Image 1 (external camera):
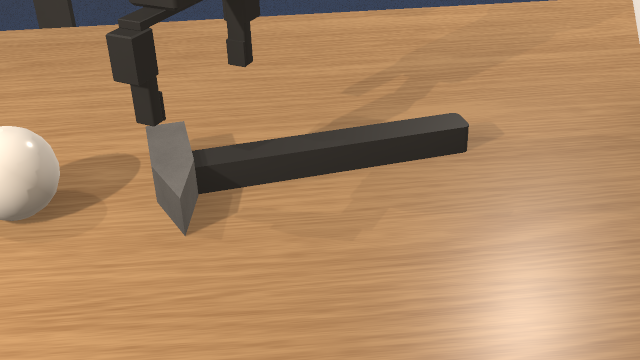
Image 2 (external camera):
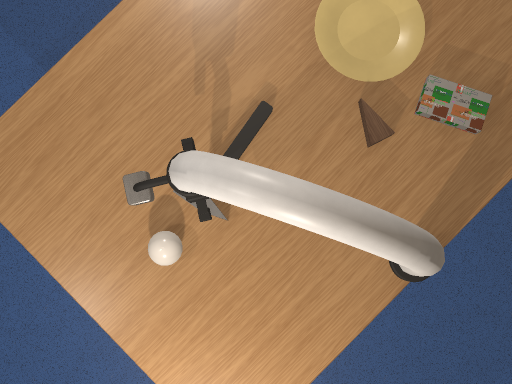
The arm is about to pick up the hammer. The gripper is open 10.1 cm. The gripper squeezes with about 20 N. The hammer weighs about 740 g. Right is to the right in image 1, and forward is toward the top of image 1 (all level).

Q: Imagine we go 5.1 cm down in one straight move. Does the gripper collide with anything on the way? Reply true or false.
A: true
